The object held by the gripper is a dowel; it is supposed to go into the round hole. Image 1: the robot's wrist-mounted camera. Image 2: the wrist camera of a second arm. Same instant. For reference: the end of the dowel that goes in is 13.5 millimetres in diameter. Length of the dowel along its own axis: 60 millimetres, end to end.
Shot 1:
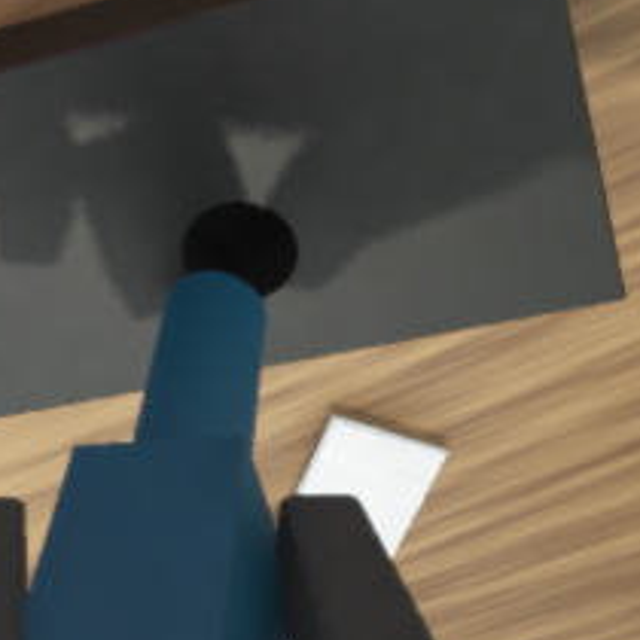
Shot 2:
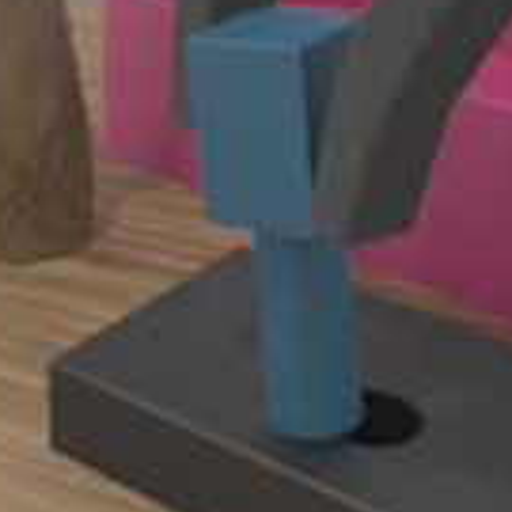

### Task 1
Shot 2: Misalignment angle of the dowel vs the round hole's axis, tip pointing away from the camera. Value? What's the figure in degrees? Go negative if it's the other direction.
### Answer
-4
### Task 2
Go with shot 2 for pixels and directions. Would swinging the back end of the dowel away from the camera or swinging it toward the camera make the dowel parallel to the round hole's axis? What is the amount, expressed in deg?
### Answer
4 deg toward
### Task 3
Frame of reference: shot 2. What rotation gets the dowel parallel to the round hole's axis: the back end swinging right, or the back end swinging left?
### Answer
Right
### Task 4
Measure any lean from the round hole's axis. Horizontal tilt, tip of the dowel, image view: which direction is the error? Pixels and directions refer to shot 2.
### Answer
Right
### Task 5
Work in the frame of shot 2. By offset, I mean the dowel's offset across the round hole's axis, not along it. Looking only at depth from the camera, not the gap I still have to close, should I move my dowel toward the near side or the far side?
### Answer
Toward the far side.
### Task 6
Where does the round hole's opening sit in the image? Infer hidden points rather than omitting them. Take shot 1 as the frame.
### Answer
(239, 252)
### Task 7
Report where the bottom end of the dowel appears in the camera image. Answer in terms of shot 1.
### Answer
(215, 313)
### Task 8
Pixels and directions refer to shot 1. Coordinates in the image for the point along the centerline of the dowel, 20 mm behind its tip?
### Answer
(196, 420)
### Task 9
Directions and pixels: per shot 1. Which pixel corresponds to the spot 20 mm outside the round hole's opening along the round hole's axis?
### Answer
(249, 348)
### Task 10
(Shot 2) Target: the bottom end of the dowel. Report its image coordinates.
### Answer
(315, 415)
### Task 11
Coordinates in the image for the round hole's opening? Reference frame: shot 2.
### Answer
(371, 417)
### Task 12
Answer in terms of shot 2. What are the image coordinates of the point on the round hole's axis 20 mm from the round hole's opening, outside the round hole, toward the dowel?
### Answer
(380, 300)
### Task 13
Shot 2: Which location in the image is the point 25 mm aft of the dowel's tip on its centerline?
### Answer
(301, 259)
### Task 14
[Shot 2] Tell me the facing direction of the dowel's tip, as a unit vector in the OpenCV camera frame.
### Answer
[0.12, 0.95, 0.28]
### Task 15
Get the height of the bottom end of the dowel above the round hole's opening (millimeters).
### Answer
1.9
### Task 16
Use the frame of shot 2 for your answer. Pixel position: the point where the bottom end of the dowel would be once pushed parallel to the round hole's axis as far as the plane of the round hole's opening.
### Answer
(315, 425)
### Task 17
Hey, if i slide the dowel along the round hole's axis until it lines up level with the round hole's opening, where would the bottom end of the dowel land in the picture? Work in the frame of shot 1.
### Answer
(214, 305)
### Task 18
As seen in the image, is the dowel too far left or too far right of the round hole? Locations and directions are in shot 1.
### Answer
Too far left
